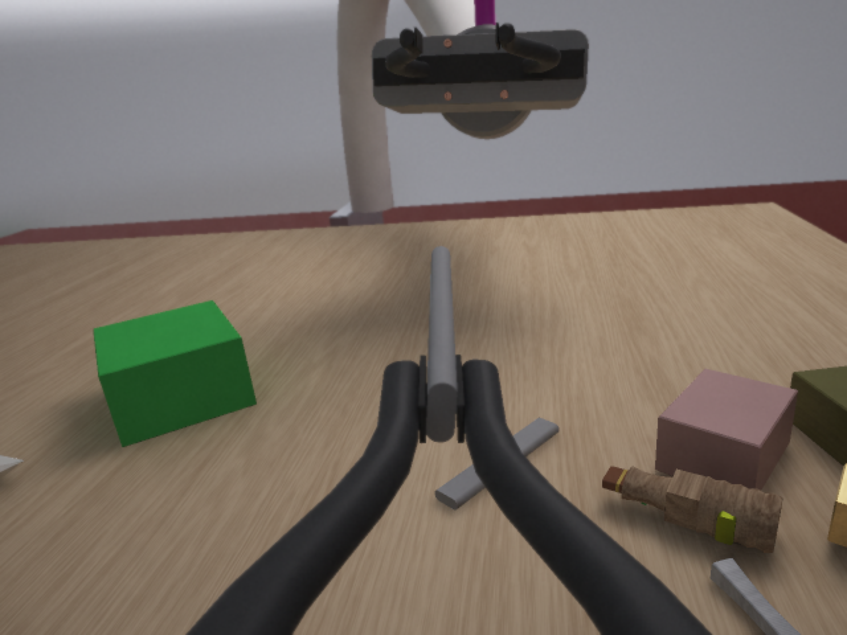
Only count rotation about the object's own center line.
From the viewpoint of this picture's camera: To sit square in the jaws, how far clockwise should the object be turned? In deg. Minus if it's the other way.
-4
